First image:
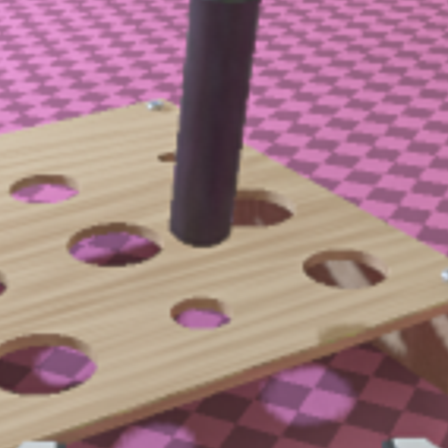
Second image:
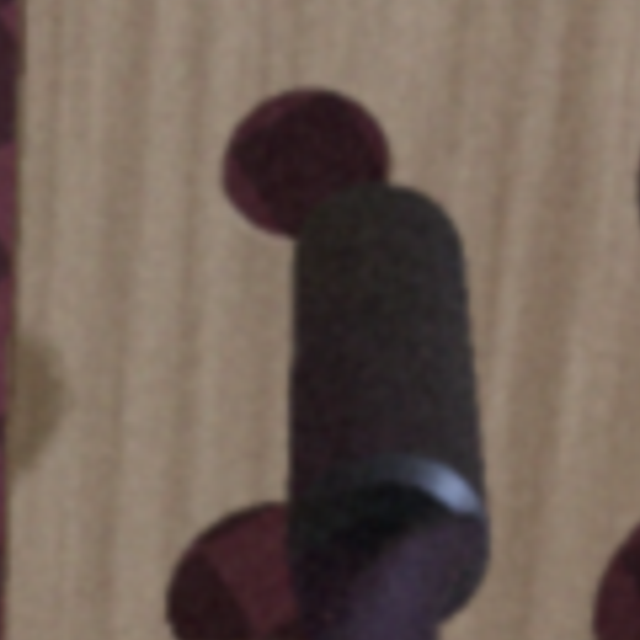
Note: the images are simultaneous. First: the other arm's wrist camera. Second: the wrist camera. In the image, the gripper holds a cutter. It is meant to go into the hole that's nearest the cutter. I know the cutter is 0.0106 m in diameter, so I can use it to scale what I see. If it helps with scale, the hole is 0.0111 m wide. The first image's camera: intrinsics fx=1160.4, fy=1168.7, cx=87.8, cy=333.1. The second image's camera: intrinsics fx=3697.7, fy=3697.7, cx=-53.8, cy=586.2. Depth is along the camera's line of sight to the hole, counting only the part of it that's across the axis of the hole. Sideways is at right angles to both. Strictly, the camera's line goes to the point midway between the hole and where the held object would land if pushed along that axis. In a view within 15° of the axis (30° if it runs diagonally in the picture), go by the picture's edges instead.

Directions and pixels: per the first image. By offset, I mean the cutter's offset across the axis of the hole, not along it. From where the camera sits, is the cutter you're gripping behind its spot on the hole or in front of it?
Behind
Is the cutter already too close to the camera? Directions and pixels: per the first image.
No
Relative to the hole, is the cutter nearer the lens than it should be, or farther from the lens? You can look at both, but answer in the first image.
Farther
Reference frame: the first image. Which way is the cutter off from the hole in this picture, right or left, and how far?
Left, 0.6 mm
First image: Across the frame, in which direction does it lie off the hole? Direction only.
left
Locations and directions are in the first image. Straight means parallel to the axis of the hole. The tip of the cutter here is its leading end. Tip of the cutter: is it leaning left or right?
Left.
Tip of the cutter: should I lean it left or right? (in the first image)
Right.
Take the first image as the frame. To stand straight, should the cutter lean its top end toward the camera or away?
away
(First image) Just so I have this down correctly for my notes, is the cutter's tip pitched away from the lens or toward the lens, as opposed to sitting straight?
Away
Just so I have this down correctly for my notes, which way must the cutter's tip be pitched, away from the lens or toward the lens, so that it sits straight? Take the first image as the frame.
Toward
